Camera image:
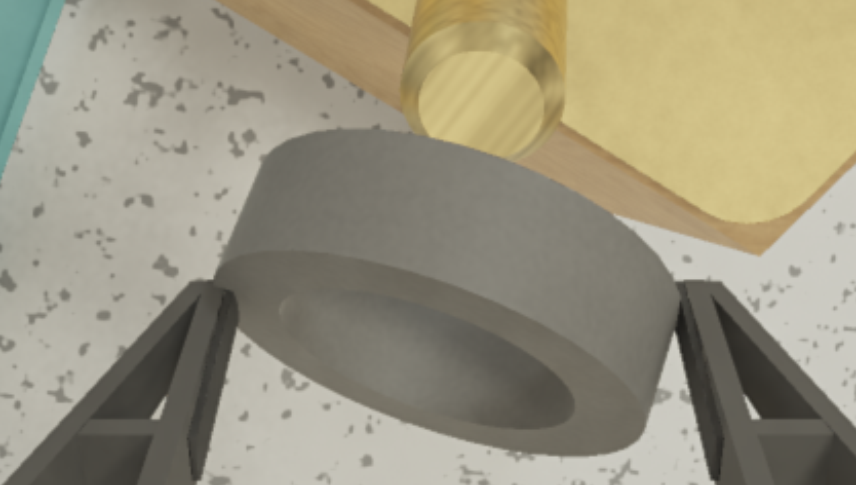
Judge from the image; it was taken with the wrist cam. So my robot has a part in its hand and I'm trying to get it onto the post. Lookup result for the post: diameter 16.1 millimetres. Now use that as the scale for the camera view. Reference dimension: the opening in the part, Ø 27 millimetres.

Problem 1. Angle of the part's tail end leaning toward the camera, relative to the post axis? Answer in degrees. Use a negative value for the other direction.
-30
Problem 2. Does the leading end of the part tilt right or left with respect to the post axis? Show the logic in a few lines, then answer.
Leading end at (467, 249)
10 mm back along its center line: (431, 349)
If it were straight, that would be at (459, 319)
The difference has a component of 25.4 px left
At about 11.69 px/mm, that's 25.4 / 11.69 = 2.2 mm
Its tail end leans asin(2.2 / 10) = 13° that way, so its leading end points right
Answer: Right
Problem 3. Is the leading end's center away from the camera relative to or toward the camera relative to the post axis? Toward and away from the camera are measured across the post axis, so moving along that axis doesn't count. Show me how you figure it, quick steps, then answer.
Leading end at (467, 249), post at (481, 107)
Gap along the axis ≈ 16.0 mm
Pushed straight on, it lands at (477, 152)
Its miss has a component of 45.4 px away from the camera
Scale that way ≈ 8.89 px/mm
Offset = 45.4 / 8.89 = 5.1 mm
Answer: Away
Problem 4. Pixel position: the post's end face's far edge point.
(475, 159)
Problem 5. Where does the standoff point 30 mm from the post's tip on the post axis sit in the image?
(459, 300)
